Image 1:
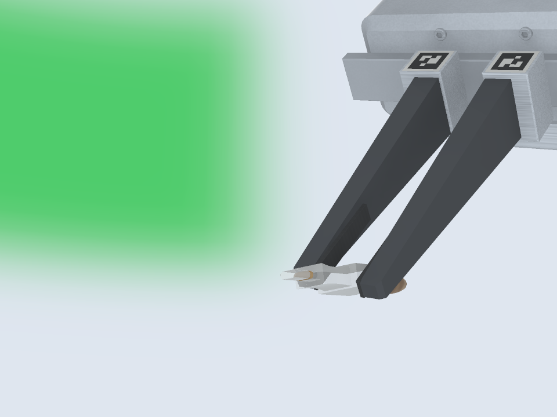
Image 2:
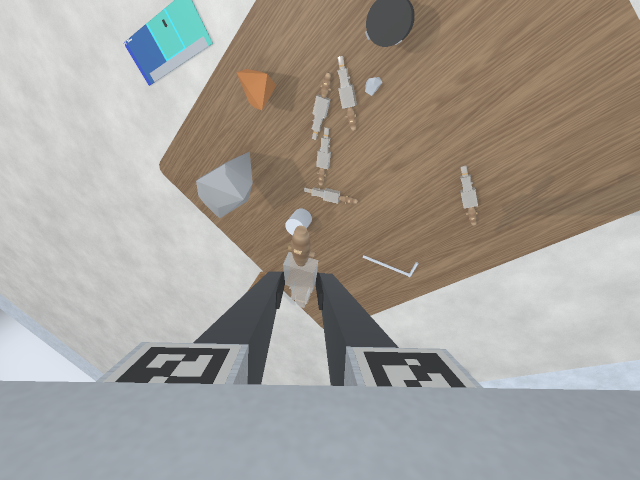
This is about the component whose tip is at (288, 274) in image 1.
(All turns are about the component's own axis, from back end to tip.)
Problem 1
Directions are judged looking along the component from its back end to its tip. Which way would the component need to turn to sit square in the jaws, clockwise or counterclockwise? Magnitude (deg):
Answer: counterclockwise, 17.4°
